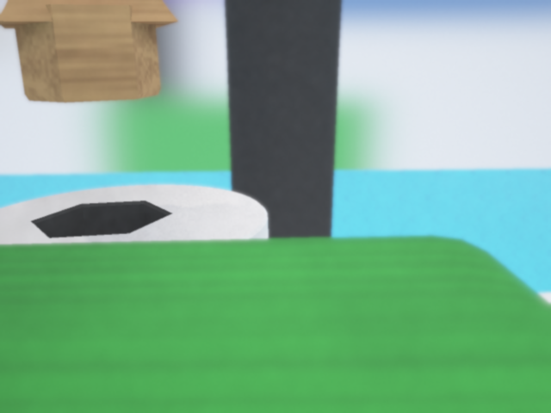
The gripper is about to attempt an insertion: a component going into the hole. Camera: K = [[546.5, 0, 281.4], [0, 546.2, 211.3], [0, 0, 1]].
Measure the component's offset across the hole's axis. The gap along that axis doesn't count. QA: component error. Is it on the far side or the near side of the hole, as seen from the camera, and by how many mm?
Far side, 2.2 mm
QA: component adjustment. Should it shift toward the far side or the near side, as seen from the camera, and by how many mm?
Near side, 2.2 mm
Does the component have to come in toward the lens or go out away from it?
in
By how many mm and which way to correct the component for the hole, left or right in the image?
1.6 mm left
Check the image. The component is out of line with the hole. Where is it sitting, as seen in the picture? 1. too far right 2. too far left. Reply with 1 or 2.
1
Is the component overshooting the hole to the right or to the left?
right
